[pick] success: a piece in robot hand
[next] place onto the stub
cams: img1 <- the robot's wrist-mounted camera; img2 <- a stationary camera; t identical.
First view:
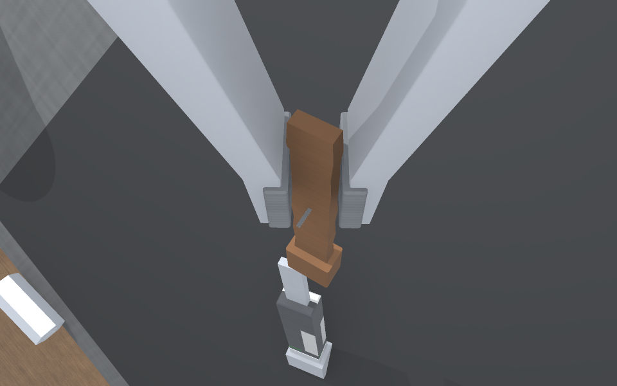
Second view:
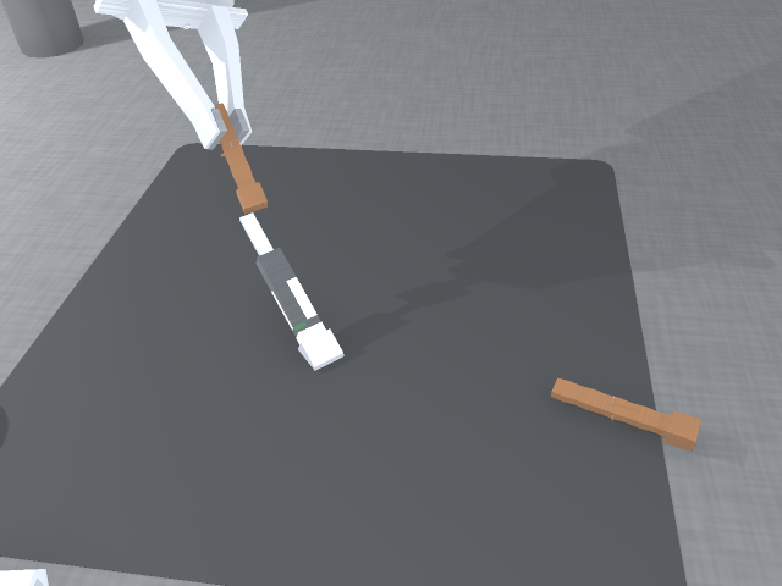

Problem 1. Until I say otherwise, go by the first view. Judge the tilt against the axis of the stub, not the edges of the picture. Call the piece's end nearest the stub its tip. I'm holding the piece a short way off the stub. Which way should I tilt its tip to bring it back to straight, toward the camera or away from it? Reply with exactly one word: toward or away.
toward

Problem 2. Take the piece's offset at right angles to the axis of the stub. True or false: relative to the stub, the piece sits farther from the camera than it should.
False

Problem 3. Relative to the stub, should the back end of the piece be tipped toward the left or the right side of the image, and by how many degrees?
Toward the left side, 3 degrees

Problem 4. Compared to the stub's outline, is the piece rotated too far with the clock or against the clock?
with

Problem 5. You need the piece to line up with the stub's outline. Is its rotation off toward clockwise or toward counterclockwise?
It's off toward clockwise.

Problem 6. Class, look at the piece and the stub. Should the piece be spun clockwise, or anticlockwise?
anticlockwise

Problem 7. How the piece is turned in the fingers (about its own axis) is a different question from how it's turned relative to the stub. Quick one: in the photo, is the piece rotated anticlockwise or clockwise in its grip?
It's rotated clockwise in its grip.

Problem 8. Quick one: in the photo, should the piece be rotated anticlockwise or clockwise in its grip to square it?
It should be rotated anticlockwise in its grip.

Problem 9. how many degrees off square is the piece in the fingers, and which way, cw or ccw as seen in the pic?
30° cw

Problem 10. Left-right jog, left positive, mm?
8.5 mm

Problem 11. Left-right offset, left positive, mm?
-8.5 mm

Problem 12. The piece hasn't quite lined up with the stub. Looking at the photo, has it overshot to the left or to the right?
It has overshot to the right.
